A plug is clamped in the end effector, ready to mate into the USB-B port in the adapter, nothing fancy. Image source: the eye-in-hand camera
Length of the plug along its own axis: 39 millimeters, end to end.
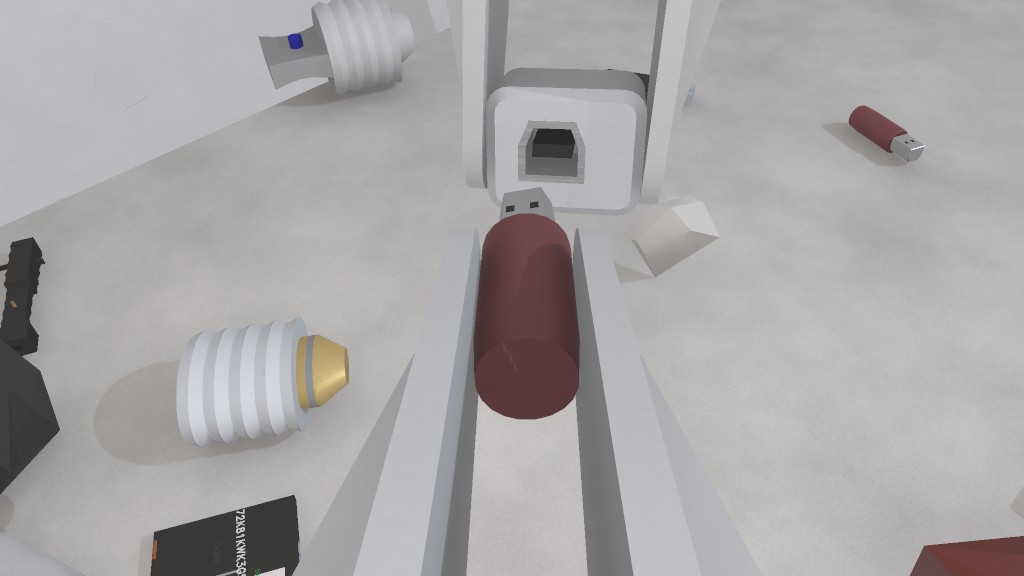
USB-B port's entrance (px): x=551, y=152
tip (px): x=526, y=210
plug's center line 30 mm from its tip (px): x=526, y=328
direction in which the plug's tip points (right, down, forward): [0.01, -0.55, 0.83]
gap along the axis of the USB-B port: 9.3 mm
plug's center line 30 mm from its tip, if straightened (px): x=496, y=306
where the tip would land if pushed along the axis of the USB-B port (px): x=533, y=189
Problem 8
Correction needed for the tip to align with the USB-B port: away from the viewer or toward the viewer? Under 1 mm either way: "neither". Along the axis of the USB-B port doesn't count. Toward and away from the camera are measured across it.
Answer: toward
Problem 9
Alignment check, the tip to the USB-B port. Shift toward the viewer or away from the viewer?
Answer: toward
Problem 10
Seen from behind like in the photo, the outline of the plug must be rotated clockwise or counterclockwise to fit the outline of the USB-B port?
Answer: clockwise
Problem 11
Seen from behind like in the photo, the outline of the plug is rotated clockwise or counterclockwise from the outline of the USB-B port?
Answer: counterclockwise
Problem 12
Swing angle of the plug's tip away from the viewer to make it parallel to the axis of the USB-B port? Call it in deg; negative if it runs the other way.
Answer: 4
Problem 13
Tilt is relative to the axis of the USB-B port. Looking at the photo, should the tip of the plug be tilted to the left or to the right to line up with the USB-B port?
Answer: To the right.
